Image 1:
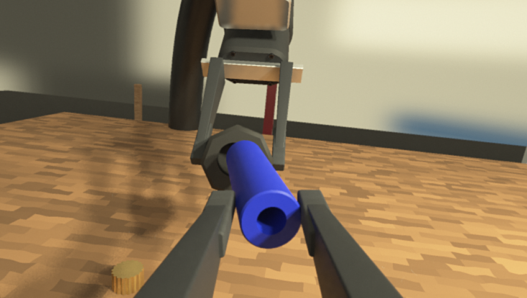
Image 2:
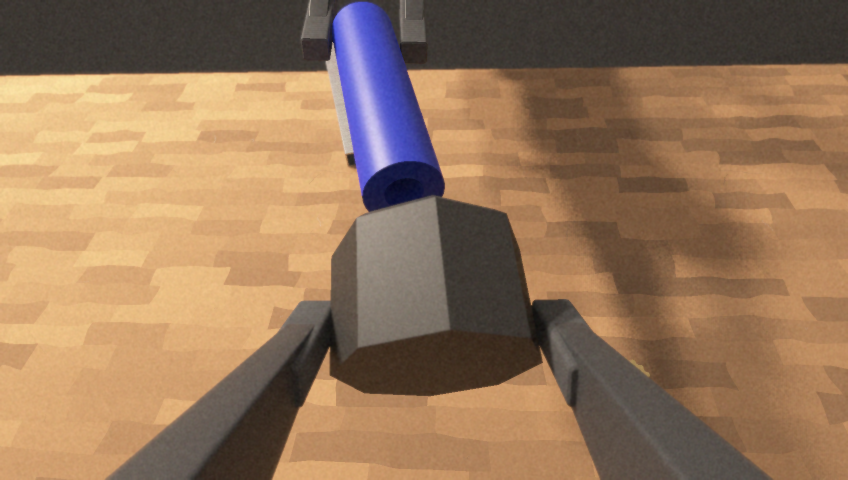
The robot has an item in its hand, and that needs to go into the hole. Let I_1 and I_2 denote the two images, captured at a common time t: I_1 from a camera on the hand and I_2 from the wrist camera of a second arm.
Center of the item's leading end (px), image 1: (244, 158)
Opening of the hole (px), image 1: (234, 159)
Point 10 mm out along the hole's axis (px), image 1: (233, 161)
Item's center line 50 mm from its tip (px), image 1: (257, 187)
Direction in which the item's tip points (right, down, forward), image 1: [-0.17, -0.23, 0.96]
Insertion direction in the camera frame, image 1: [-0.05, -0.08, 1.00]
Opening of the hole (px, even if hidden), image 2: (433, 241)
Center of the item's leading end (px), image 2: (404, 193)
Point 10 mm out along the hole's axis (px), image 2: (429, 208)
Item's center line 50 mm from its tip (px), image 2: (375, 84)
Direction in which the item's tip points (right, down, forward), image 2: [0.21, 0.76, -0.62]
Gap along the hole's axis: 13.5 mm
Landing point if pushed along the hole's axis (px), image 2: (407, 237)
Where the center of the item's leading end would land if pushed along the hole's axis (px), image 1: (244, 156)
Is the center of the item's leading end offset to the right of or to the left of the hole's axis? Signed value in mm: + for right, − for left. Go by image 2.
-6.4
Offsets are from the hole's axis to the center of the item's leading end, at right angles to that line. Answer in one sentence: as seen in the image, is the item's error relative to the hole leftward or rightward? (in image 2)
Its error is leftward.
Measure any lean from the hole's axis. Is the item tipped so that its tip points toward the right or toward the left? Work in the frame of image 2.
Its tip points toward the right.
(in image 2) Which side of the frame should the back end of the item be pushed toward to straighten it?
Right
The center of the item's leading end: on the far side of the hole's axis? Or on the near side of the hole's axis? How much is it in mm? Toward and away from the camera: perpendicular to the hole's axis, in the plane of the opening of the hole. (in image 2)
Near side, 3.0 mm
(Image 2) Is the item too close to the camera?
Yes.
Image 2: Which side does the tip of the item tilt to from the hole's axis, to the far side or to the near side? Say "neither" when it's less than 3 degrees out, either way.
Near side
